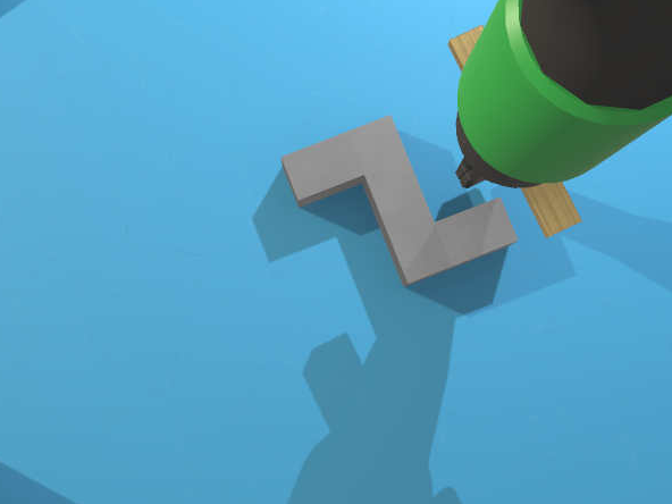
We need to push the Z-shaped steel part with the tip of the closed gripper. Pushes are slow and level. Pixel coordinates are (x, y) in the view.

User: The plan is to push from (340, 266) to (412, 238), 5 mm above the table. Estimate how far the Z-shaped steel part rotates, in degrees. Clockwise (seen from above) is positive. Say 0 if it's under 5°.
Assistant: -23
